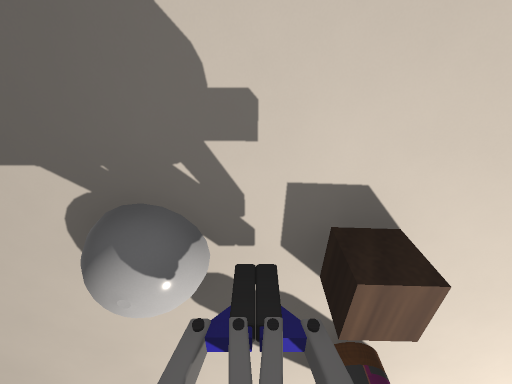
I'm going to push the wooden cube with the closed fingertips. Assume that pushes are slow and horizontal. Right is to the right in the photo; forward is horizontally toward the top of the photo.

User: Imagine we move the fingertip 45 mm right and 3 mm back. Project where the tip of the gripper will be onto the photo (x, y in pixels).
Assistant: (343, 276)

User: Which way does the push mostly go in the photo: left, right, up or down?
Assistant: right

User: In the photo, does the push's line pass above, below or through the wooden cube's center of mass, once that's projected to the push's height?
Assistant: Through it

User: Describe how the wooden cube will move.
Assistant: It slides along with almost no turn.

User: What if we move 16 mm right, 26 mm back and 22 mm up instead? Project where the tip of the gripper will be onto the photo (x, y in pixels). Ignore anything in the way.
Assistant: (289, 346)

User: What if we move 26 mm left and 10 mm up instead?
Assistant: (200, 288)
